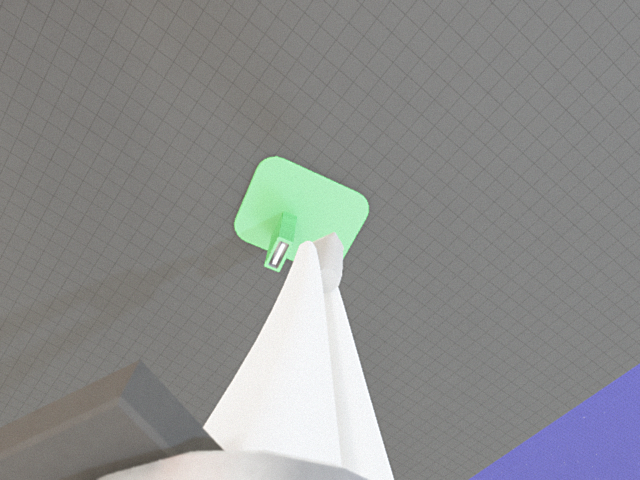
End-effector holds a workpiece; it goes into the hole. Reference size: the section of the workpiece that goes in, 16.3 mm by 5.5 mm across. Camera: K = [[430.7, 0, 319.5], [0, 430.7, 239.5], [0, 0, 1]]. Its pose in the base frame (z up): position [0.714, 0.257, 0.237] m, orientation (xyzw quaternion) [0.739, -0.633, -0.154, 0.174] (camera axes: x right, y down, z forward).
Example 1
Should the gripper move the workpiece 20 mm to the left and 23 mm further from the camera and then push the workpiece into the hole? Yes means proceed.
No. Swing the workpiece's tail end 4° to the right, pivoting on its tip. Twist it 36° anticlockwise, as seen from its tail end. Then make that move, and push it straight in.

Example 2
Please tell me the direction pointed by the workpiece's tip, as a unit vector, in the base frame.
[-0.02, -0.07, -1.00]

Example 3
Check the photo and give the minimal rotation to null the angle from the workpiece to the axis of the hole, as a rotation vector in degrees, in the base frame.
[4, -1, 0]

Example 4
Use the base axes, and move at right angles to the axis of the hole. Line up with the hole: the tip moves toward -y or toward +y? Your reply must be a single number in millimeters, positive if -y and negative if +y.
-20

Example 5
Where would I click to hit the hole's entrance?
x=278, y=255

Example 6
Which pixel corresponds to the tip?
x=321, y=243

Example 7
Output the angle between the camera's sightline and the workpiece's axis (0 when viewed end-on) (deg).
26°

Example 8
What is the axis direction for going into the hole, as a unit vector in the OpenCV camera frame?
[0.01, -0.45, 0.89]

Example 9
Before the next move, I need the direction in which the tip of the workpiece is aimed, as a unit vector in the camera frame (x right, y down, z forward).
[0.07, -0.42, 0.90]

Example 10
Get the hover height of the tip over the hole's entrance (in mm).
25 mm

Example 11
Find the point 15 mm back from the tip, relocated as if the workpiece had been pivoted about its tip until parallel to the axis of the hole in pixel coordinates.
x=321, y=259

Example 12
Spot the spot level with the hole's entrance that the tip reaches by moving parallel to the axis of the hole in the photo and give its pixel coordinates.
x=322, y=220
